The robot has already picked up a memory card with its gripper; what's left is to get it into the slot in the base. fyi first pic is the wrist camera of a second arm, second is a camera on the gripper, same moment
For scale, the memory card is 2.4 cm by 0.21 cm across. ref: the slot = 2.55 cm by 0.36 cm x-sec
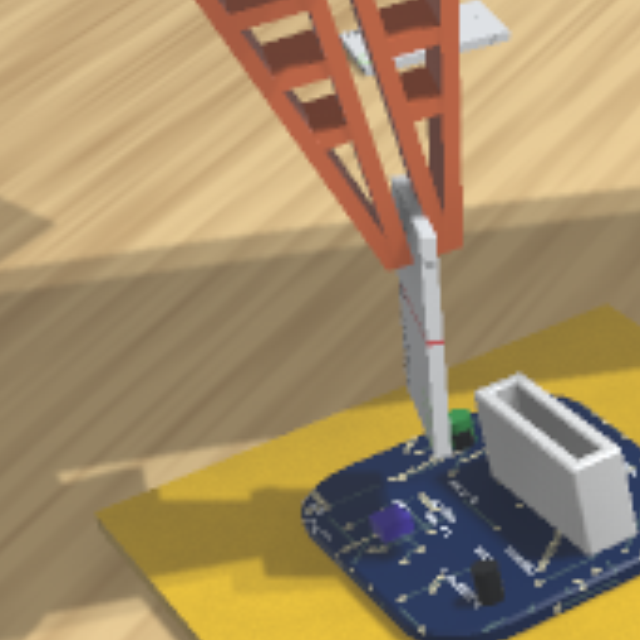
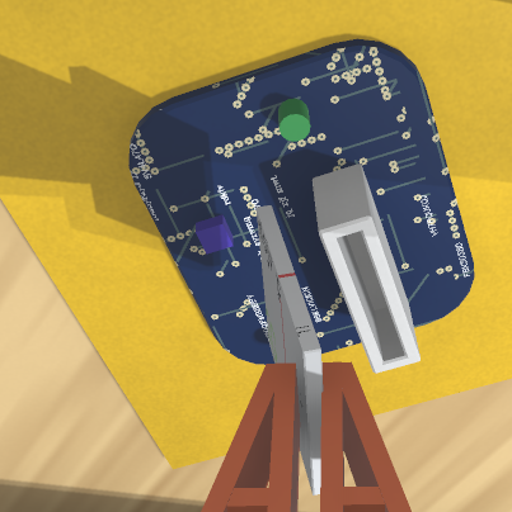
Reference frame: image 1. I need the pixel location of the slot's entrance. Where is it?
(545, 418)

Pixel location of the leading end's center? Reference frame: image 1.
(428, 421)

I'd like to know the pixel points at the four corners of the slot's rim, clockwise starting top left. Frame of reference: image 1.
(491, 390), (514, 381), (601, 447), (577, 458)

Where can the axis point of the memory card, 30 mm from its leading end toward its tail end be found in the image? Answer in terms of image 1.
(413, 218)

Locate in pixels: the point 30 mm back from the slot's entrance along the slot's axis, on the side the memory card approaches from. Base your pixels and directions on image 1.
(504, 224)

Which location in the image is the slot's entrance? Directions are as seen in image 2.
(372, 301)

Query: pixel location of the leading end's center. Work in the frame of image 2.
(269, 276)

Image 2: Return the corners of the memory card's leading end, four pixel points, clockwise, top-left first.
(255, 206), (271, 204), (282, 340), (268, 342)

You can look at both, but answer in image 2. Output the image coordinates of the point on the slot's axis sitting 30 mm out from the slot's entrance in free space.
(399, 451)

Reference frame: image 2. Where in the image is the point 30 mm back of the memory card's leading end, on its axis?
(313, 416)

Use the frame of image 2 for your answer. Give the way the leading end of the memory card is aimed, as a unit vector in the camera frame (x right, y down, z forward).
[-0.19, -0.62, 0.76]

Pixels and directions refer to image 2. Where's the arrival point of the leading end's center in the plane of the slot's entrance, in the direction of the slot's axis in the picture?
(269, 273)

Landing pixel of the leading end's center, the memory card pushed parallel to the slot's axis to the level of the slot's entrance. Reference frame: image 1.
(429, 425)

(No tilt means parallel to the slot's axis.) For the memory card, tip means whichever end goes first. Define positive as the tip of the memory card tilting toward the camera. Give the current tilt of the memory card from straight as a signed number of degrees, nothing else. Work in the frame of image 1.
3.3

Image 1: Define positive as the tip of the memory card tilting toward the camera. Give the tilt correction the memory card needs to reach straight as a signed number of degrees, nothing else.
-3.3

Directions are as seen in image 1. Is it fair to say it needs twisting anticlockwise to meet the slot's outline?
Yes

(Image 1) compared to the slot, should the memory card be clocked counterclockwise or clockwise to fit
counterclockwise

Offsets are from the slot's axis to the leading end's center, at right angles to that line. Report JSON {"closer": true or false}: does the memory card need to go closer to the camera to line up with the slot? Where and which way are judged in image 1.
{"closer": true}

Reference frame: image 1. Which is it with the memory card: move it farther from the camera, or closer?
Move it closer to the camera, 5 mm.

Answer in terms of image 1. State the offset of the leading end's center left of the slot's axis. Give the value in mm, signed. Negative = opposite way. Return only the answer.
15

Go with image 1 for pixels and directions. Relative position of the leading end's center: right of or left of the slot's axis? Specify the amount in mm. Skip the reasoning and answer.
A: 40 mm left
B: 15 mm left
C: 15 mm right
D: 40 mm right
B

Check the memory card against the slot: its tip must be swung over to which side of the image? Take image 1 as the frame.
Right

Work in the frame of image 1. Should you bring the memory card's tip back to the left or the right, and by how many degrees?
The right, 7.9°

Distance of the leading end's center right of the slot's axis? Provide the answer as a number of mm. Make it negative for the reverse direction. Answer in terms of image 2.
-14

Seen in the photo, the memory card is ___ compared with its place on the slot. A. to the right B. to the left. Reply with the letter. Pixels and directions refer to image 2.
B

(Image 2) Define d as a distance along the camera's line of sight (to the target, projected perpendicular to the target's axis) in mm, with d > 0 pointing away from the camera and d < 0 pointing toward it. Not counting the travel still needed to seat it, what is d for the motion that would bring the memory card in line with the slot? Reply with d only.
8
